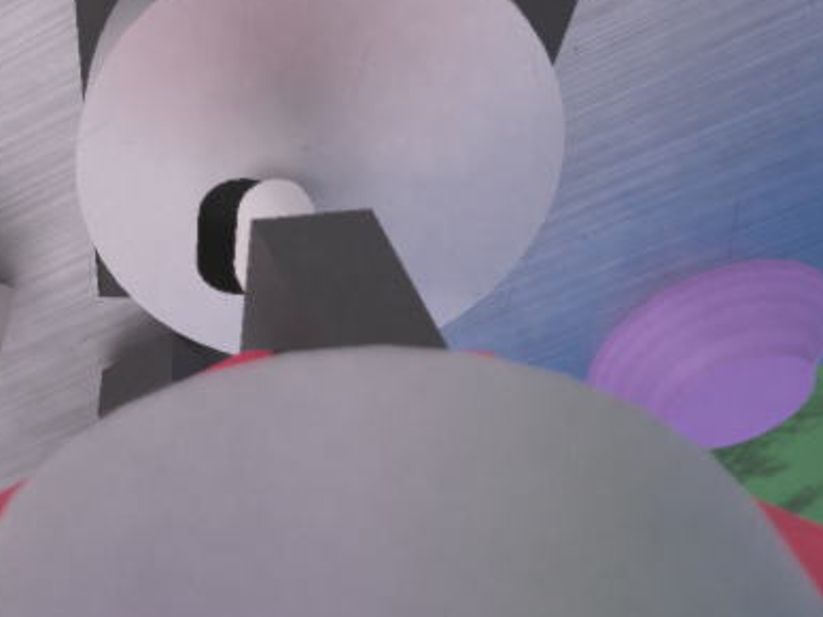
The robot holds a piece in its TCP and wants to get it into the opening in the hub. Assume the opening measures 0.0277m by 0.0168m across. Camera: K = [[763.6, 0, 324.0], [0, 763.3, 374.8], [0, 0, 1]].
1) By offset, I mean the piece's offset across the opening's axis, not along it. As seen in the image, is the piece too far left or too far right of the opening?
Too far right
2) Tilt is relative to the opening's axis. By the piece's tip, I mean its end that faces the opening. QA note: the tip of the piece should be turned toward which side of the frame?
Right
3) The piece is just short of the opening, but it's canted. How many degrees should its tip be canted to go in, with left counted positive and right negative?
-15°
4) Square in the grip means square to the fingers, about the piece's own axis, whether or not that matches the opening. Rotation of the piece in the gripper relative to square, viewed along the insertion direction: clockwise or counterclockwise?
Clockwise
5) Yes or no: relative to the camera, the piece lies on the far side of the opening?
No
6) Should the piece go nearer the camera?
No
